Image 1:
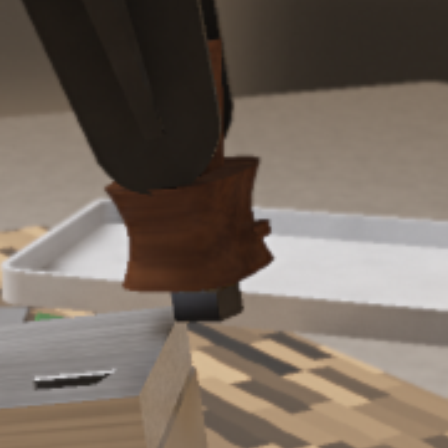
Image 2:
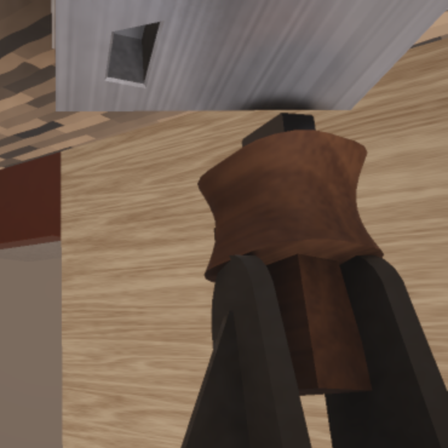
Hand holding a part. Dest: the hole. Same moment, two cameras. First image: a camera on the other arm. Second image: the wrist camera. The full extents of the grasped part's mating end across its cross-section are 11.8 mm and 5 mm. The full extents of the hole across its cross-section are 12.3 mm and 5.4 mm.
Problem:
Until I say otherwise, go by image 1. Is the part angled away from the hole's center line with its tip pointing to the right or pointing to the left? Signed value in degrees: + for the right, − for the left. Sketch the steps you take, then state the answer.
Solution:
Tip at (205,317)
20 mm back along its center line: (185,196)
If it were straight, that would be at (188,195)
The difference has a component of 3.1 px to the left
At about 6.35 px/mm, that's 3.1 / 6.35 = 0.5 mm
Its rear end leans asin(0.5 / 20) = 1° that way, so its tip points to the right
Answer: 1
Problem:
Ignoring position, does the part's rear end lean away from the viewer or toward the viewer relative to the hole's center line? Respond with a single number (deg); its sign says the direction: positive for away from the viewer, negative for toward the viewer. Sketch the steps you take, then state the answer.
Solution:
Tip at (205,317)
20 mm back along its center line: (185,196)
If it were straight, that would be at (188,195)
The difference has a component of 0.1 px toward the viewer
At about 1.21 px/mm, that's 0.1 / 1.21 = 0.1 mm
Its rear end leans asin(0.1 / 20) = 0° that way
Answer: 0
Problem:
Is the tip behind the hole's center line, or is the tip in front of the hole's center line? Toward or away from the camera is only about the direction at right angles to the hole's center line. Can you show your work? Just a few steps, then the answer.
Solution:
Image 1: tip at (205,317), hole at (69,380)
Image 2: tip at (272,129), hole at (131,57)
Let g be the gap along the axis, d the offset away from image 1's camera, and s the offset to the right in image 1
s ≈ 22.6 mm
In image 1 it looks 6.1 mm out along the axis: 0.95 g + 0.3 d - 0.02 s = 6.1
In image 2 it looks 22.2 mm across the axis (right is positive): 1.0 d + 0.05 s = 22.2
Solving: g = 0.2 mm, d = 21.1 mm
Answer: behind
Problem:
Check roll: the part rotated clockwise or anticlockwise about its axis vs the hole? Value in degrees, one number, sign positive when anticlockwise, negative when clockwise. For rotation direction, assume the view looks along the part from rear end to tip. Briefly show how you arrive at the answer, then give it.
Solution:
Across its tip, its midline runs from (177,317) to (234,317)
Matched to the hole, that would run from (173,321) to (238,313)
So it's rolled about 24° clockwise
Answer: -24
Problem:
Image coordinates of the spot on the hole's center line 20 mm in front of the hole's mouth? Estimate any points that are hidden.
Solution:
(45,249)
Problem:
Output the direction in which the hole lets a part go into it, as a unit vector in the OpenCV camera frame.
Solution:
[0.16, 0.91, 0.39]
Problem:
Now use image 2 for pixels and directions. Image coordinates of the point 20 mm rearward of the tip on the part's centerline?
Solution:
(285,245)
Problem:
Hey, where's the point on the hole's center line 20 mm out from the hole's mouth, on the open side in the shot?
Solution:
(137,200)
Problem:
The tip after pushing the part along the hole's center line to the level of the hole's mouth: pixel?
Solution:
(272,127)
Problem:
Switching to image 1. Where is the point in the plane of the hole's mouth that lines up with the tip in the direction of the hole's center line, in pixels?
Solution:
(205,318)
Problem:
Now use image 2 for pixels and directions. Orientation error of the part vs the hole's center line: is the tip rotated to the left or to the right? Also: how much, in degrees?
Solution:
0°
